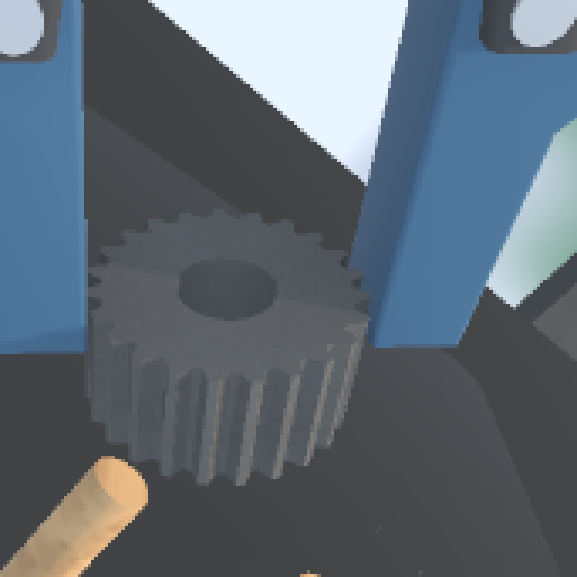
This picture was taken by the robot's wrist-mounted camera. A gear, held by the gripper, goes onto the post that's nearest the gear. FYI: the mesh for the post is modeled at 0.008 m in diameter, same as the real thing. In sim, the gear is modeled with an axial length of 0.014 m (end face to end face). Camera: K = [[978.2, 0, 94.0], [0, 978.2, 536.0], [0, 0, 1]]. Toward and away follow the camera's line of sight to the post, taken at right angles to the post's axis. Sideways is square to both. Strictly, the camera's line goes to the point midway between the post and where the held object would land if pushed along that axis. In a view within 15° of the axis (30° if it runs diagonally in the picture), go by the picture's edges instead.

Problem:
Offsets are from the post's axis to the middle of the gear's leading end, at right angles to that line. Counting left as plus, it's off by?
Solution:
-0.7 mm
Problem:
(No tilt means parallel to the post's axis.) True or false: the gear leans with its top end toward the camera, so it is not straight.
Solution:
True
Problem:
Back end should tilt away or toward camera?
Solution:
away
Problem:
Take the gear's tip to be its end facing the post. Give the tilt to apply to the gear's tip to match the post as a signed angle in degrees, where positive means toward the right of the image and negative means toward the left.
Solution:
-27°
